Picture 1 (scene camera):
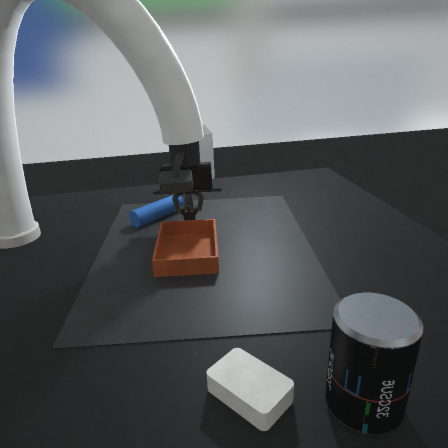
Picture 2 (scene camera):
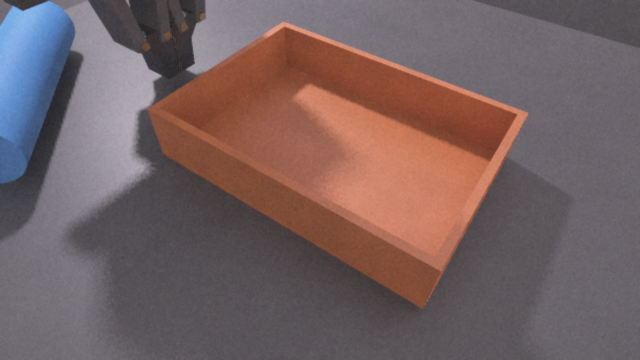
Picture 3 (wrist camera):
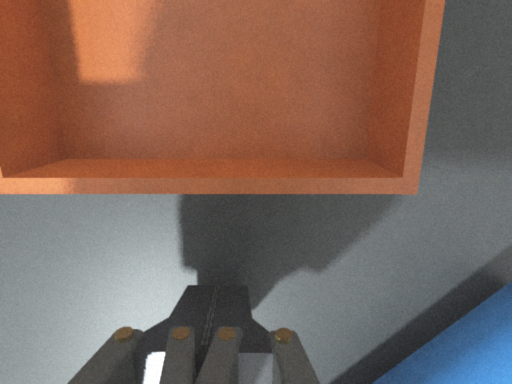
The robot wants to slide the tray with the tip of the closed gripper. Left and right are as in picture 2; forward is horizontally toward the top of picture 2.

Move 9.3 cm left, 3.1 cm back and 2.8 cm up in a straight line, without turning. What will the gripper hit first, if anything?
The rod
